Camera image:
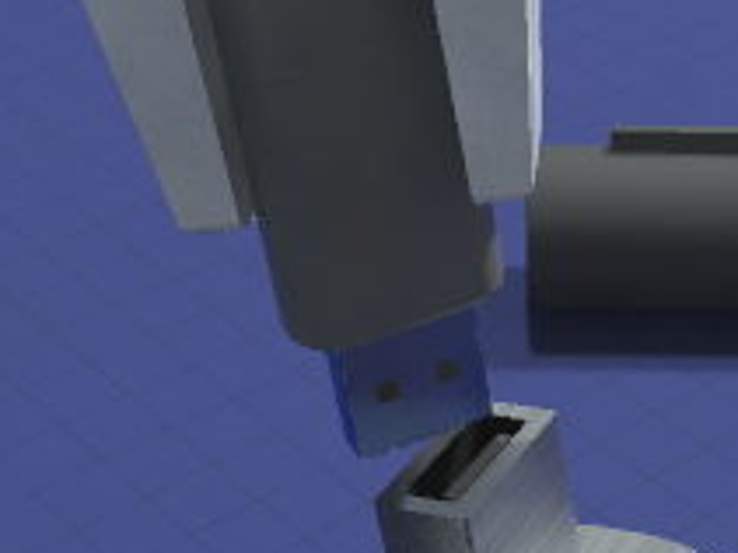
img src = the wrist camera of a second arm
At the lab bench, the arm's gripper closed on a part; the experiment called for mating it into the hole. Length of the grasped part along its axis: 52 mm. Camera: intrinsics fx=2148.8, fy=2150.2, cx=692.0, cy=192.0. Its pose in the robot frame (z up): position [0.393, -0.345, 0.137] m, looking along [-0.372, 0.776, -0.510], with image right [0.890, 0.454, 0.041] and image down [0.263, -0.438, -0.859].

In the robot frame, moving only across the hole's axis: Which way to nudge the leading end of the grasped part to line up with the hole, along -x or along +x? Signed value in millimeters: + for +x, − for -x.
4

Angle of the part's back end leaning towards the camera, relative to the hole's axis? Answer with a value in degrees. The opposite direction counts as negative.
0

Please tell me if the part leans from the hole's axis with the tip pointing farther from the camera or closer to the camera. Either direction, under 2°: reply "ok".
ok

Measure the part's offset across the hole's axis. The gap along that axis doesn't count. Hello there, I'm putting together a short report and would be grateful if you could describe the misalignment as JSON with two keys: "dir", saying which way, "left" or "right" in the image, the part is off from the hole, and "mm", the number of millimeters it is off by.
{"dir": "left", "mm": 3}

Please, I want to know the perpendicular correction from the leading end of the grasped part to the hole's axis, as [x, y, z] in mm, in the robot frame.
[3.9, 0.4, 0.7]

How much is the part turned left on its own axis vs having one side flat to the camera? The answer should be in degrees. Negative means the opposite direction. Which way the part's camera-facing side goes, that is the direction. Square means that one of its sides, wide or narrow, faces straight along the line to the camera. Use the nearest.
-14

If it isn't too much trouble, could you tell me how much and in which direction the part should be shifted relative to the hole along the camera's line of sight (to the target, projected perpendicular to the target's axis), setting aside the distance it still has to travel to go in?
2 mm toward the camera

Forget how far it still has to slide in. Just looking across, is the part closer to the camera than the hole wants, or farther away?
farther away

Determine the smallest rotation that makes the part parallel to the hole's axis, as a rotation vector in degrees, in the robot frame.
[0, 0, 0]

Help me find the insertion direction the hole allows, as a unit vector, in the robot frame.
[0.18, 0.01, -0.98]

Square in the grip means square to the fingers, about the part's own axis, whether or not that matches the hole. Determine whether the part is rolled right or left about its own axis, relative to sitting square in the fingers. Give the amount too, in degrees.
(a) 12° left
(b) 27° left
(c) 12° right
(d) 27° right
d

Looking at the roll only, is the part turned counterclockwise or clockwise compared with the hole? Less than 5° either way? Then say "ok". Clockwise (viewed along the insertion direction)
clockwise

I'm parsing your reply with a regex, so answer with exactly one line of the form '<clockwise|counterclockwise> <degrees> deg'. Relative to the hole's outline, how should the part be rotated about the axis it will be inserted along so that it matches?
counterclockwise 39 deg

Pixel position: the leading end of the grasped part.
(420, 427)

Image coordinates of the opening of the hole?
(466, 456)

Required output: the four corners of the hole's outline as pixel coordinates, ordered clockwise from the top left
(477, 412), (528, 420), (455, 503), (402, 494)

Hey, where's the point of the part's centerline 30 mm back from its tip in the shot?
(353, 103)

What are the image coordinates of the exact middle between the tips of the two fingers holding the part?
(370, 187)

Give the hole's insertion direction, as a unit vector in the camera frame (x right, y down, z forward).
[0.12, 0.89, 0.44]

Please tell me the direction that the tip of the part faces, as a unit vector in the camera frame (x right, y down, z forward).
[0.12, 0.89, 0.44]

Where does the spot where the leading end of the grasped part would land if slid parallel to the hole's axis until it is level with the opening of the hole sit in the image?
(424, 450)
